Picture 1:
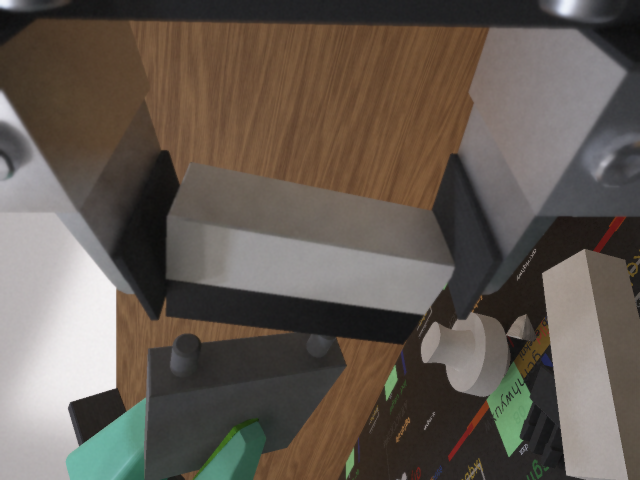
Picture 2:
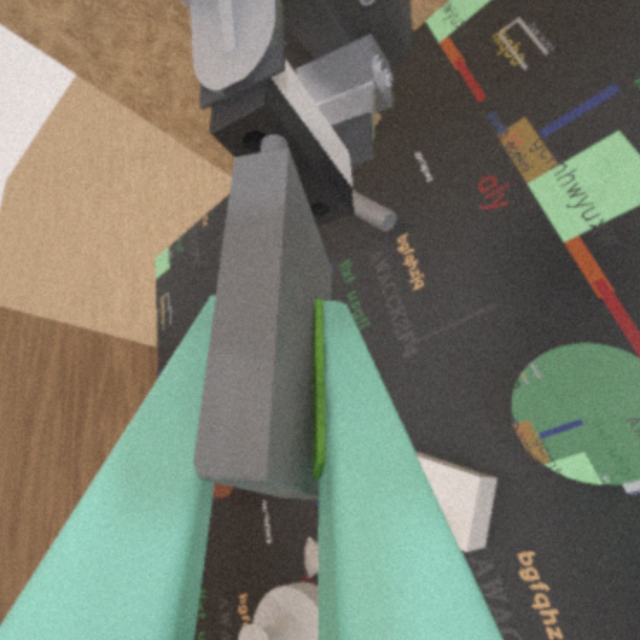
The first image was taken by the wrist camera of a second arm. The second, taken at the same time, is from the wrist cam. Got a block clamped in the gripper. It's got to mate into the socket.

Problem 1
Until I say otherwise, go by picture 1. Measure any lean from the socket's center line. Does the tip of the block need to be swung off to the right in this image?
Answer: No.
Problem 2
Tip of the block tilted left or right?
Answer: Right
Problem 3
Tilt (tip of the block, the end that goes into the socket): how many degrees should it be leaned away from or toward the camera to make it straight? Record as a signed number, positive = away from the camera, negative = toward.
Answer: 2°
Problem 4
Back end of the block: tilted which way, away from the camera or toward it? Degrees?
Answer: Away from the camera, 2°
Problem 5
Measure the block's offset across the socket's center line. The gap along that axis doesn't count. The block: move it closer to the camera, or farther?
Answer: Farther
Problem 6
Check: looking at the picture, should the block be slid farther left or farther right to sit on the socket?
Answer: Farther right
